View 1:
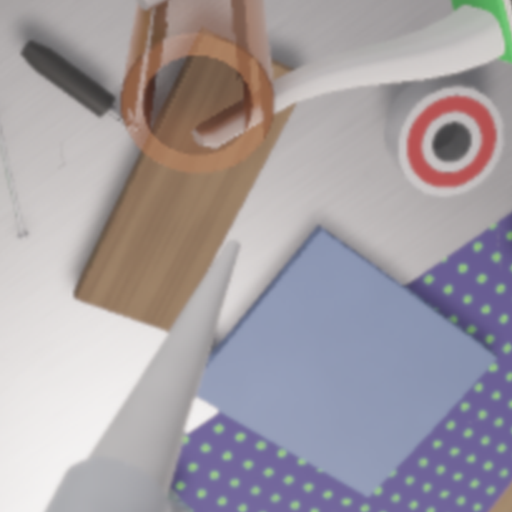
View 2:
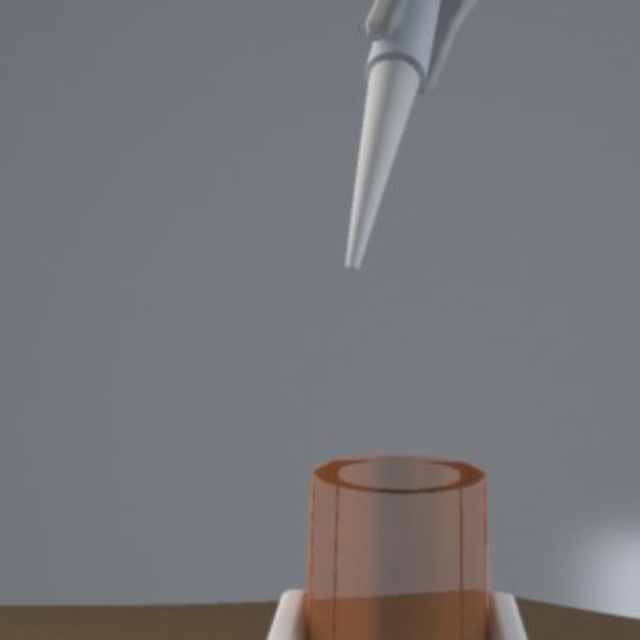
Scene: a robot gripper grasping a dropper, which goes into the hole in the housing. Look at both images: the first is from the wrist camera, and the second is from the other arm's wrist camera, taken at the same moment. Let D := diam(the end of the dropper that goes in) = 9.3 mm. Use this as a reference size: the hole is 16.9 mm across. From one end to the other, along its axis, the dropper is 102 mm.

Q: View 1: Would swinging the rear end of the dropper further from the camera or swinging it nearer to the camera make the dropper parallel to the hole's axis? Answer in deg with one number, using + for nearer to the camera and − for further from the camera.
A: -1
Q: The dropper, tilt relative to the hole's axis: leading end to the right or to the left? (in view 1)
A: Right
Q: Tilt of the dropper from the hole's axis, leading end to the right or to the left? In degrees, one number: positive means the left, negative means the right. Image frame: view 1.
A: -14
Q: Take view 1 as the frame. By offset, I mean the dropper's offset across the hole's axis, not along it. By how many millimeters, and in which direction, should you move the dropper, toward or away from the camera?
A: 6 mm toward the camera
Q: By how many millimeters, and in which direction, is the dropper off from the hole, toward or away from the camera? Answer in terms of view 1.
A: 6 mm away from the camera
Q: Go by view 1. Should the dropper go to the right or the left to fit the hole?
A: It should go to the left.
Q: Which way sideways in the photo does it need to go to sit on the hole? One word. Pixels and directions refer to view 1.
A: left
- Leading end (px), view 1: (233, 245)
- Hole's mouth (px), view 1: (197, 106)
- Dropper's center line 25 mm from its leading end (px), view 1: (182, 355)
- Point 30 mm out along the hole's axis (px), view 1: (193, 206)
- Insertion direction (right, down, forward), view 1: [0.08, -0.60, 0.80]
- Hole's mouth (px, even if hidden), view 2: (399, 476)
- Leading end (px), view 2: (351, 269)
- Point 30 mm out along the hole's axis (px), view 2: (403, 277)
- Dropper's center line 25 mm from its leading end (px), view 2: (376, 158)
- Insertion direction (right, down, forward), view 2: [0.00, 0.96, -0.30]
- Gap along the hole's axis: 30 mm
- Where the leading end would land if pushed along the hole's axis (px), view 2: (342, 469)
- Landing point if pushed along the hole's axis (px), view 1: (231, 142)
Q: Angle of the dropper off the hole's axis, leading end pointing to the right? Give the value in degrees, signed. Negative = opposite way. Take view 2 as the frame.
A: -6
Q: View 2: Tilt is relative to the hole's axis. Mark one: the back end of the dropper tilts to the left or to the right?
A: right
